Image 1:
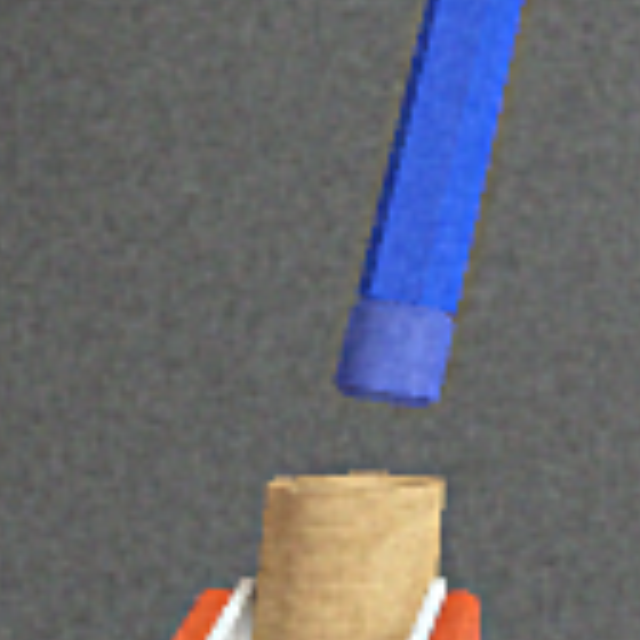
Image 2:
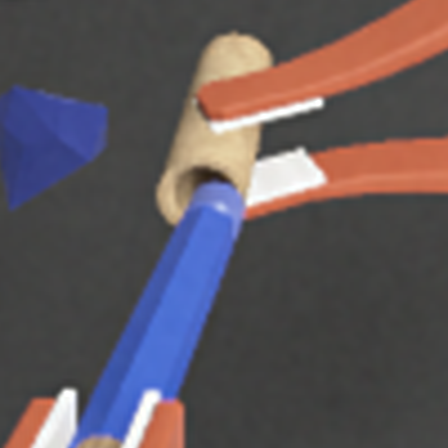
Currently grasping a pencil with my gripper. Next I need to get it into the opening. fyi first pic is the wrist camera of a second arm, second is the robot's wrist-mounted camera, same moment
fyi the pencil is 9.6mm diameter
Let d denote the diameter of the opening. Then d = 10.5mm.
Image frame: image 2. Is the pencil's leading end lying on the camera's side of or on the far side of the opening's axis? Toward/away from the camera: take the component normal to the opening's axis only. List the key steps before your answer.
Image 2: leading end at x=218, y=206, opening at x=202, y=197
Image 1: leading end at x=383, y=401, opening at x=356, y=481
Let g be the gap along the axis, d the offset away from image 2's camera, and s the offset to the right in image 2
s ≈ 3.0 mm
In image 2 it looks 0.9 mm out along the axis: 0.57 g + 0.82 d - 0.01 s = 0.9
In image 1 it looks 6.8 mm out along the axis: 1.0 g + 0.04 d - 0.08 s = 6.8
Solving: g = 7.2 mm, d = -3.9 mm
Final answer: camera's side
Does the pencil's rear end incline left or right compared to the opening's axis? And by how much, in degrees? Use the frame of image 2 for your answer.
left, 5°
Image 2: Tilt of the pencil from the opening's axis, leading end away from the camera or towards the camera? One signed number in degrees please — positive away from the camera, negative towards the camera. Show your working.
If it were straight, the pencil would be seen about 35° from end-on
It's seen about 29° from end-on
Its rear end leans 35 - 29 = 6° towards the camera, so its leading end points away from the camera
Final answer: 6
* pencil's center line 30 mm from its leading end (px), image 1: x=455, y=85
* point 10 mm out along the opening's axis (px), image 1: x=364, y=369
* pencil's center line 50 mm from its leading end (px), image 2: x=138, y=389
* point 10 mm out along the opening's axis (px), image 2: x=193, y=231
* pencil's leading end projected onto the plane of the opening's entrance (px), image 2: x=223, y=181
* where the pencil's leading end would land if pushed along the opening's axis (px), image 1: x=377, y=486
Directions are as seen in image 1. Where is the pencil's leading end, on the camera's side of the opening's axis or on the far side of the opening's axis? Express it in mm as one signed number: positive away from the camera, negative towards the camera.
-4.6
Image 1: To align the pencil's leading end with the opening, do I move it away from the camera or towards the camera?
away
